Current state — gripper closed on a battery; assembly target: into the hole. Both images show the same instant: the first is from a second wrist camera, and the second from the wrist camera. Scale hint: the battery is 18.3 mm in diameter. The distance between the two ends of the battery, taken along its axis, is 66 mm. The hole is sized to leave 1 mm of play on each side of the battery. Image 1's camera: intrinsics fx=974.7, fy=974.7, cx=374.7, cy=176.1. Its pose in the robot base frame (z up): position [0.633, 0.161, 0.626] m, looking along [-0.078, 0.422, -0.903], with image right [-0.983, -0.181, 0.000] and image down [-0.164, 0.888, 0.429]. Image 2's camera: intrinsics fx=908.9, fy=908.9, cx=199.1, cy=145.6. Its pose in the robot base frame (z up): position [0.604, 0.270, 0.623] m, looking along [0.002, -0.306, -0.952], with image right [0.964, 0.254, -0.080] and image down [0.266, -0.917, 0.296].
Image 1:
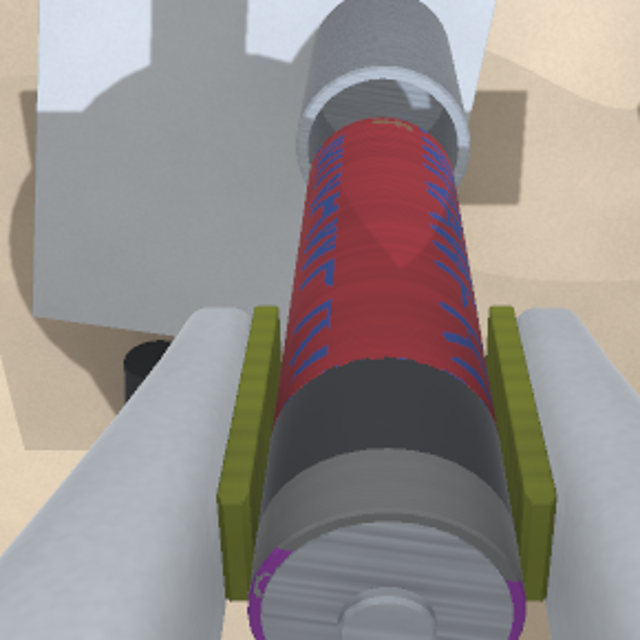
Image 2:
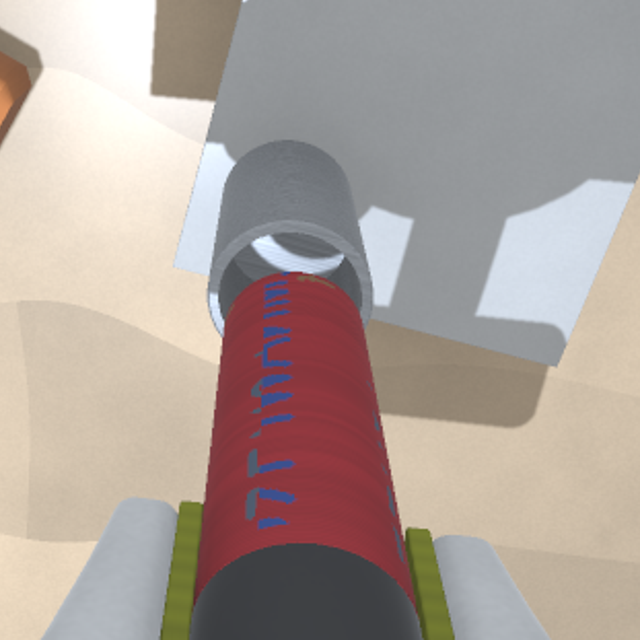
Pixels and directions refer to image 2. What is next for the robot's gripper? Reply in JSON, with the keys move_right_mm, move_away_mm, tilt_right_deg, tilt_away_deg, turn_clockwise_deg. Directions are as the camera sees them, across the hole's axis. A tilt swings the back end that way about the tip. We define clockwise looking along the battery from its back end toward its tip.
{"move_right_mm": -0.3, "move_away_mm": 0.1, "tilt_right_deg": 0, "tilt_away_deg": 0, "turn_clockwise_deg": 0}
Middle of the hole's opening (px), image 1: [383, 150]
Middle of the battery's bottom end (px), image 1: [381, 183]
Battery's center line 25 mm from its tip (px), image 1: [382, 290]
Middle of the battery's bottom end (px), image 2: [293, 333]
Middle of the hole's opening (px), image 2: [289, 298]
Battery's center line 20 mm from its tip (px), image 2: [296, 423]
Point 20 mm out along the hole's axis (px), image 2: [292, 374]
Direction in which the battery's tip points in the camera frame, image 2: [0.08, -0.30, 0.95]
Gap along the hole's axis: 10.2 mm
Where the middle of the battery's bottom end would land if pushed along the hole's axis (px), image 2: [291, 298]
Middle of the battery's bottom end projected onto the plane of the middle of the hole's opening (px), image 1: [380, 150]
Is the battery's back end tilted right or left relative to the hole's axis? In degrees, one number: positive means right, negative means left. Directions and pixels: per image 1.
0
